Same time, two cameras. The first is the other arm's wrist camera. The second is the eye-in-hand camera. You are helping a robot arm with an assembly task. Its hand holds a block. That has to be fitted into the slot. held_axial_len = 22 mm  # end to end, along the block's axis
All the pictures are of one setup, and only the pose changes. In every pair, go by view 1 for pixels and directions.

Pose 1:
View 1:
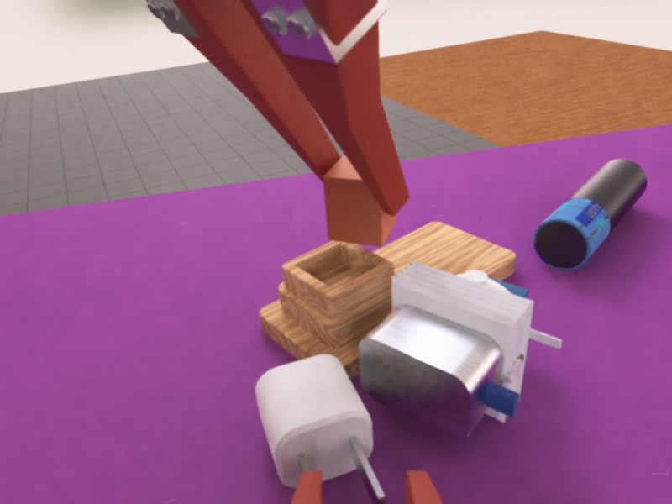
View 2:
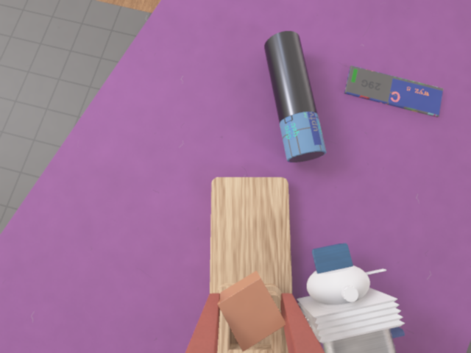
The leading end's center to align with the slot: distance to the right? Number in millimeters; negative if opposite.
-8.9
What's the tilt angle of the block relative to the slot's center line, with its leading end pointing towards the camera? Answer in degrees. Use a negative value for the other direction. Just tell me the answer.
0
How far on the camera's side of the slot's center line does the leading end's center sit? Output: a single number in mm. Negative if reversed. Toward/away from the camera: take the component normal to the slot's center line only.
-8.5
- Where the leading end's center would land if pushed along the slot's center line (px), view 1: [363, 249]
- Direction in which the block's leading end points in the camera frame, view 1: [0.06, 0.86, 0.51]
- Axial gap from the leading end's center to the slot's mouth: 7.0 mm

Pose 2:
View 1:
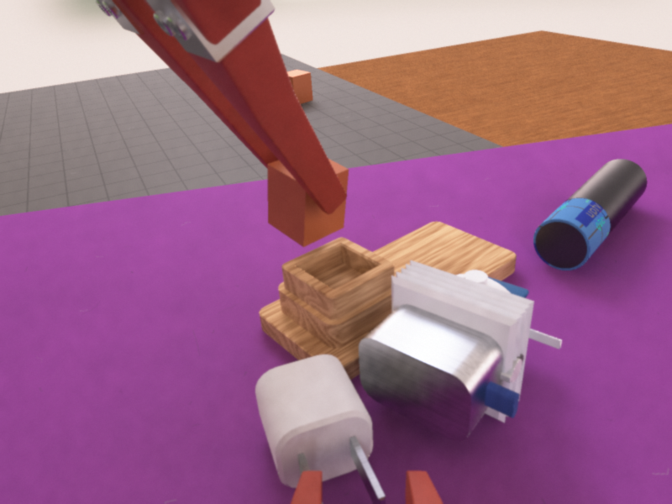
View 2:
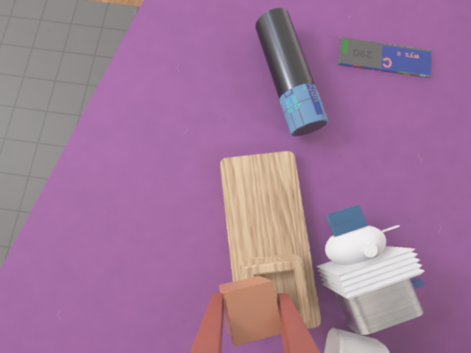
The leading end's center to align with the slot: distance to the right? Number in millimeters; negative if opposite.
9.0
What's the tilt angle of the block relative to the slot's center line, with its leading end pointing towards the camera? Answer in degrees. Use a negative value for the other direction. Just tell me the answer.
-6
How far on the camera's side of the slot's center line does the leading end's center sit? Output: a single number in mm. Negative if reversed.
-12.7
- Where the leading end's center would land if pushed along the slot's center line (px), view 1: [308, 247]
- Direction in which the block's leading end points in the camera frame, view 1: [-0.07, 0.81, 0.59]
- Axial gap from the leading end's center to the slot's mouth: 8.1 mm

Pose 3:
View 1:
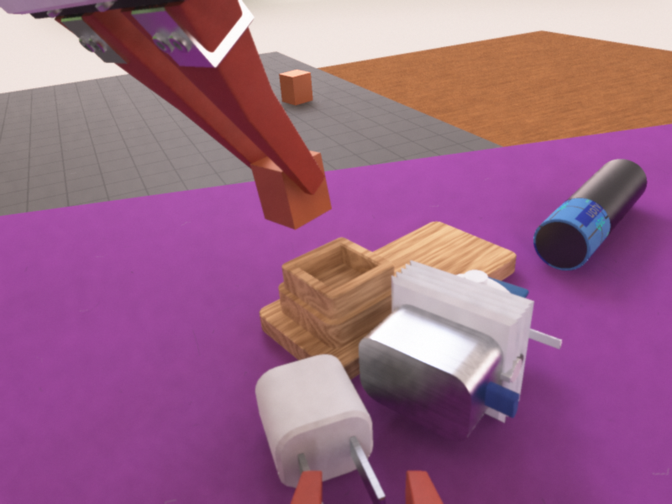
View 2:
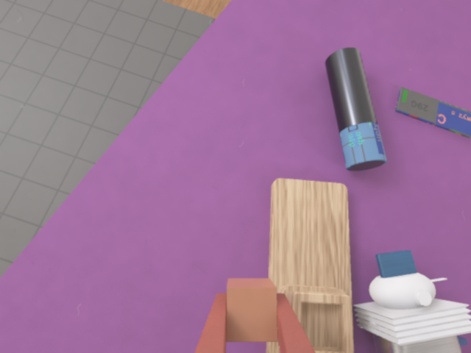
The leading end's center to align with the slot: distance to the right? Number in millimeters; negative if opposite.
11.6
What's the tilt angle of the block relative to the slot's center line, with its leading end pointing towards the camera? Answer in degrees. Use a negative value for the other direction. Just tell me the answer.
1
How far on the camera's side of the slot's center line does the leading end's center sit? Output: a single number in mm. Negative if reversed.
-32.2
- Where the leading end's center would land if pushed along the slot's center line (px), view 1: [299, 221]
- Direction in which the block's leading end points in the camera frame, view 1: [0.18, 0.85, 0.49]
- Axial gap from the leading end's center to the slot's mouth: 3.0 mm

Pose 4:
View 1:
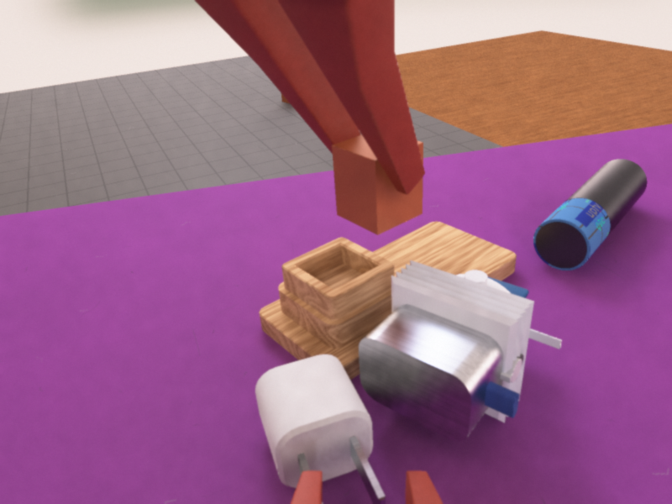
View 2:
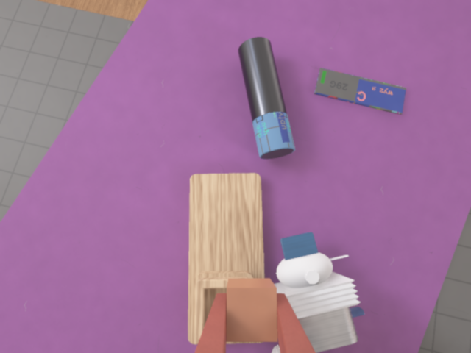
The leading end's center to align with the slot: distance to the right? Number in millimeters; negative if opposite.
-13.5
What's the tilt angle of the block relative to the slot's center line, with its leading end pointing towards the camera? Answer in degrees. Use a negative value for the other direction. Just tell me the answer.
0
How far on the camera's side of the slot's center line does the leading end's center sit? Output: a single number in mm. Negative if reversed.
3.9
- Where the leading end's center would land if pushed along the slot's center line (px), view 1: [380, 269]
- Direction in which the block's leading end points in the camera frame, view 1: [0.07, 0.86, 0.51]
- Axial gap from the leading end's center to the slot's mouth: 18.8 mm
